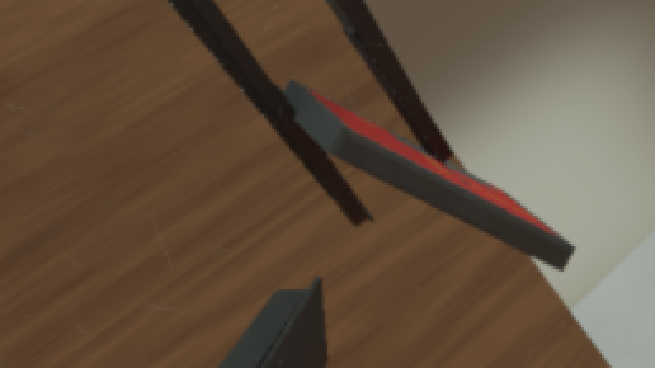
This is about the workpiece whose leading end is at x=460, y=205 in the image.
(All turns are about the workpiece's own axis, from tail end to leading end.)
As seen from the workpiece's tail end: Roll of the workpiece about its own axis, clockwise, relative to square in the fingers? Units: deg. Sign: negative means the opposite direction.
27
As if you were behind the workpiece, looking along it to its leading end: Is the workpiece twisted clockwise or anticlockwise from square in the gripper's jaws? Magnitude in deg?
clockwise, 27°
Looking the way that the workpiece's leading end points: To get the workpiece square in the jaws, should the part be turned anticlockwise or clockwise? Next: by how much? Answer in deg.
anticlockwise, 27°
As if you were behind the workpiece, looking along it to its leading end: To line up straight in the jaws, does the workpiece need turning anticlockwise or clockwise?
anticlockwise
